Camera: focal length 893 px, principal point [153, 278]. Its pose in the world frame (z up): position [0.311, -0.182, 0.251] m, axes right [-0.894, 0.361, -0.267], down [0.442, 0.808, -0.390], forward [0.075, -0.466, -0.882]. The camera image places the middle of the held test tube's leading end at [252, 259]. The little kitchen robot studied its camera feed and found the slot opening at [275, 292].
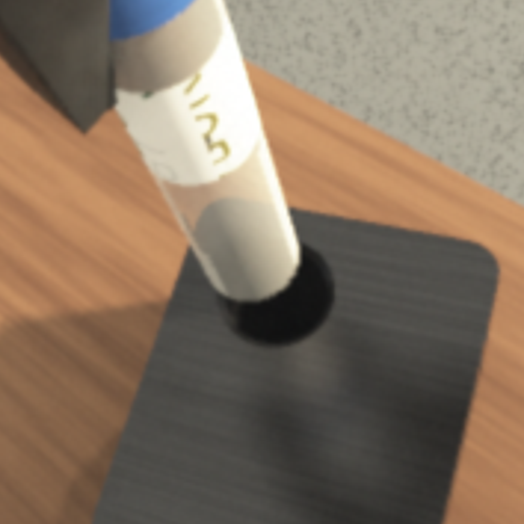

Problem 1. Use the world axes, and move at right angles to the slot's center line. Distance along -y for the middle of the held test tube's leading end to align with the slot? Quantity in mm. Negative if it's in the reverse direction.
-9

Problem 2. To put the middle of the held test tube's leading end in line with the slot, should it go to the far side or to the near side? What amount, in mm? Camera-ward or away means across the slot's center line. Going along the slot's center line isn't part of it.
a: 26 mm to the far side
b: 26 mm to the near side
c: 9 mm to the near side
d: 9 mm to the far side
c

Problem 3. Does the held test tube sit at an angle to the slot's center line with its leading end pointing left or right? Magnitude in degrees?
0°

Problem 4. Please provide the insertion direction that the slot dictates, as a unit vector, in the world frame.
[0.00, 0.00, -1.00]

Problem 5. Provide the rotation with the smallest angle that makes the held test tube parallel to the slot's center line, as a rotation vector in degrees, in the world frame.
[-1, 0, 0]

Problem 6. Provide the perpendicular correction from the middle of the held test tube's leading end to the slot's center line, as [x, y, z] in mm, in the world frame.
[-1.4, 9.2, 0.0]

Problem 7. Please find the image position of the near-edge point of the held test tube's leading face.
[266, 294]

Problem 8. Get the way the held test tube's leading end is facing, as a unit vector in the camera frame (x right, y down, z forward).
[0.27, 0.40, 0.88]

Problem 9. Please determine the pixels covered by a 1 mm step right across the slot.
4.3

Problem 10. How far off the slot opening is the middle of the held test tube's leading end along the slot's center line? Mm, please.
2 mm

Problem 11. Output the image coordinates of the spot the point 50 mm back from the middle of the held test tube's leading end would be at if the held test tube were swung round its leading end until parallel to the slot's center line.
[206, 150]

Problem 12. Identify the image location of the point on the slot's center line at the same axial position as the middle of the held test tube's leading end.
[273, 288]

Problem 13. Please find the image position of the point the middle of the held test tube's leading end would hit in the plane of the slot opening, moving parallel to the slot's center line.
[253, 263]

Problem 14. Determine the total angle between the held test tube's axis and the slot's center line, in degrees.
1°
